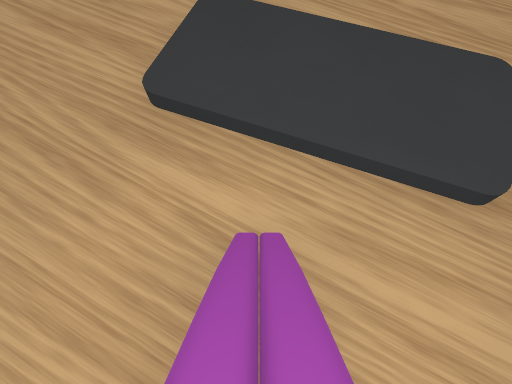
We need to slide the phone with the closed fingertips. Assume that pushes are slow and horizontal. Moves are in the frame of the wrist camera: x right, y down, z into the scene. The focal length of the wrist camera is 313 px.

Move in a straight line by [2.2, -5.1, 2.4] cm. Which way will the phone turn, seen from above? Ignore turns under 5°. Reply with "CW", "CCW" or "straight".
straight

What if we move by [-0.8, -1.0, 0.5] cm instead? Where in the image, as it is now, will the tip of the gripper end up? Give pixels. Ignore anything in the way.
[234, 217]

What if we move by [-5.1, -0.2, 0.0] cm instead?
[95, 246]
